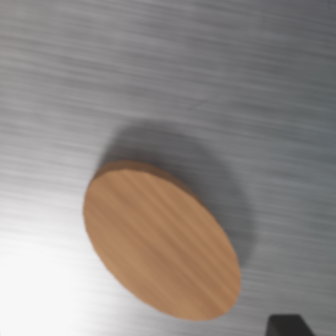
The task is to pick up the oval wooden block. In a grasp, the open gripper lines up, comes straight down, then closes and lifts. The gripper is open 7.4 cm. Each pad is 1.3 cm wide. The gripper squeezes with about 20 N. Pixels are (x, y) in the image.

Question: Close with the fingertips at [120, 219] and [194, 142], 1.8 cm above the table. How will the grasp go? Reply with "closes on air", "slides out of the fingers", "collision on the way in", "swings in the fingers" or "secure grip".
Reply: collision on the way in
